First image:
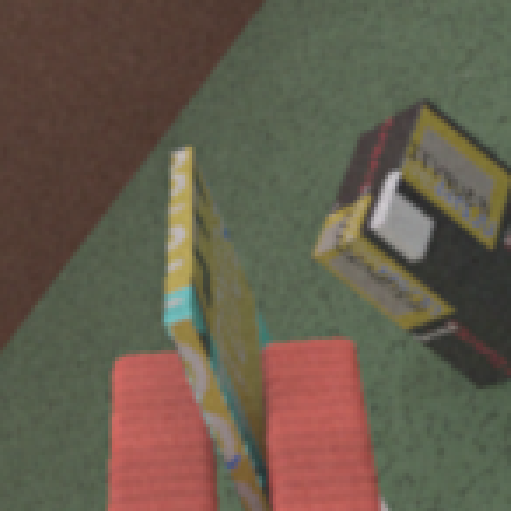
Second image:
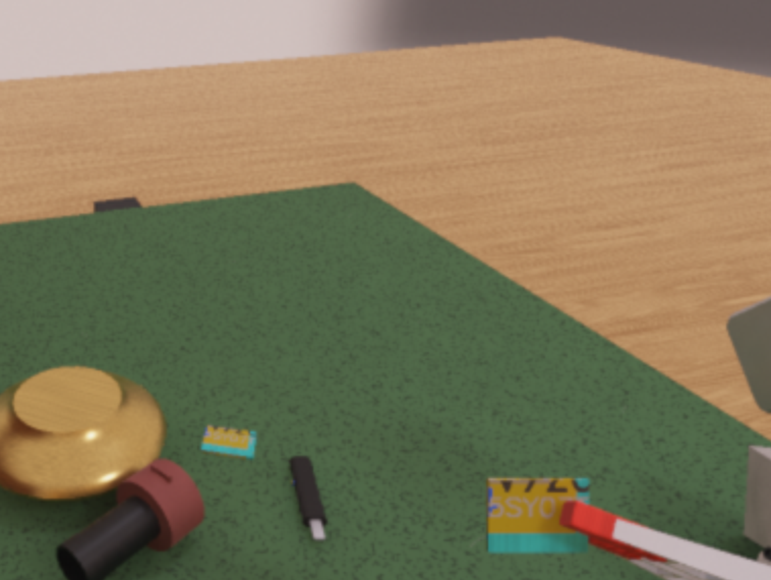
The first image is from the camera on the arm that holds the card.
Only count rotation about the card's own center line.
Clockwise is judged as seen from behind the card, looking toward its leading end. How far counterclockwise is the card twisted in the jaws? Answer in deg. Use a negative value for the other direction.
18
